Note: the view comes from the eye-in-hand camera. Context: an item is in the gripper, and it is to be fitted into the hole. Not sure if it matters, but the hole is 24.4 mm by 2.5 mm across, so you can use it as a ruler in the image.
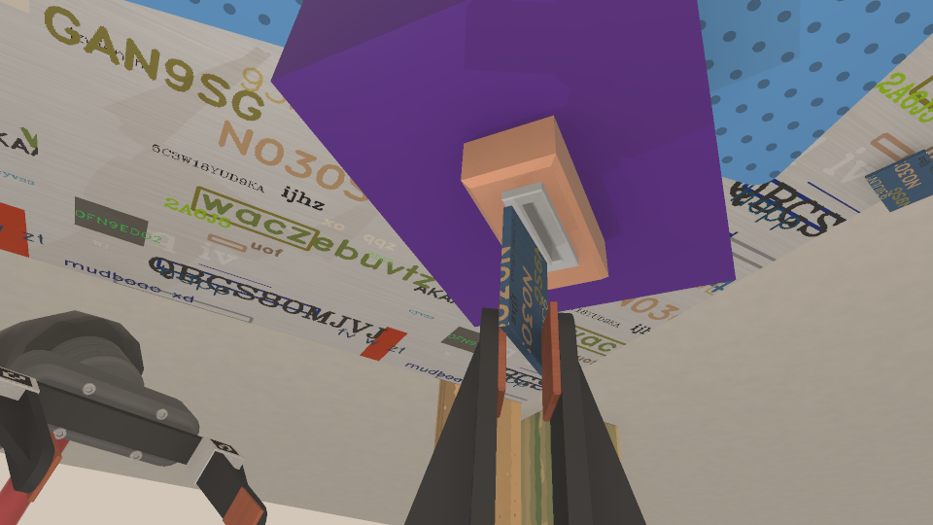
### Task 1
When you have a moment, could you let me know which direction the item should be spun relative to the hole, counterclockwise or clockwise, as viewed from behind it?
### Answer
Clockwise

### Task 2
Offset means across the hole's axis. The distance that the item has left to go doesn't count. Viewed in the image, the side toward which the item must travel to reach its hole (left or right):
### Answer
Right

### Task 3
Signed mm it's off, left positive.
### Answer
4.0 mm

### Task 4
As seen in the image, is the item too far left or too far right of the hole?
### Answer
Too far left

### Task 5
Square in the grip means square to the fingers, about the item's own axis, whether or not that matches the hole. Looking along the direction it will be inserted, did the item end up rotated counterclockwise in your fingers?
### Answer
Yes

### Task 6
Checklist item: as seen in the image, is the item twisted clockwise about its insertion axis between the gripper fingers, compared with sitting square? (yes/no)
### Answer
No

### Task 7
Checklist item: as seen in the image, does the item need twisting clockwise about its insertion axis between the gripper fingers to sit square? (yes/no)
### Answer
Yes

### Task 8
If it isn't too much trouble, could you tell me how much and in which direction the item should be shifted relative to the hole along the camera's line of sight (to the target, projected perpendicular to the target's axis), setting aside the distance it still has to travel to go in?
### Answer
4.7 mm away from the camera
